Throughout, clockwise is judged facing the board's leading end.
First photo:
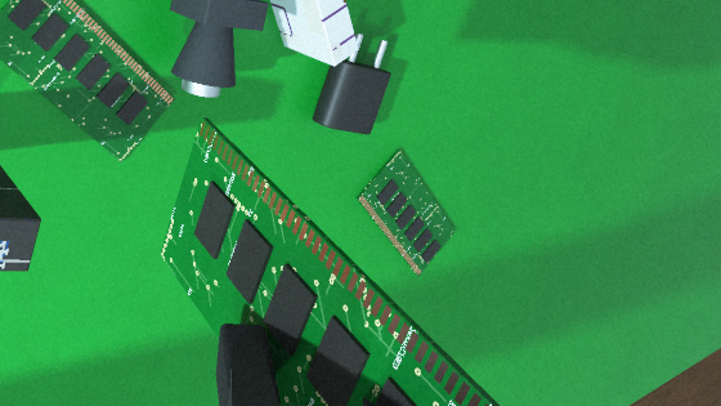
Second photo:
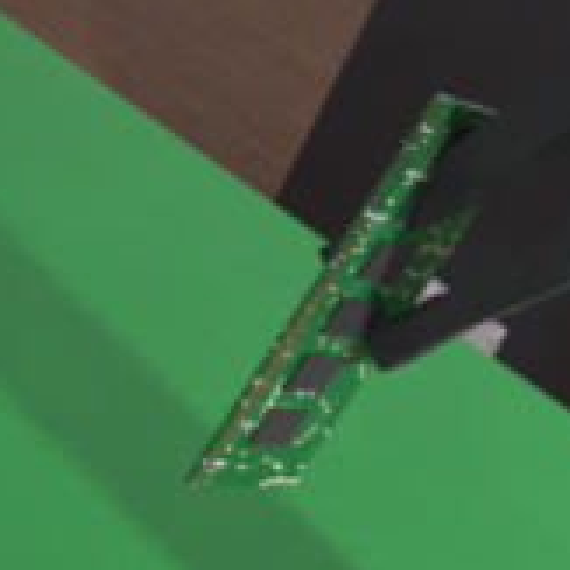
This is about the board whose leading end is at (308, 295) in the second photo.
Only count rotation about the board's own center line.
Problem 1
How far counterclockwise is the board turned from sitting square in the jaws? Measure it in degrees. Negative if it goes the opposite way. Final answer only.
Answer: 27
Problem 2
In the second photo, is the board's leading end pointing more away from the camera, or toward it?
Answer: Toward
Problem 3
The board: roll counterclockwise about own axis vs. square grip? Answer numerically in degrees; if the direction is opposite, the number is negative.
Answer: 27
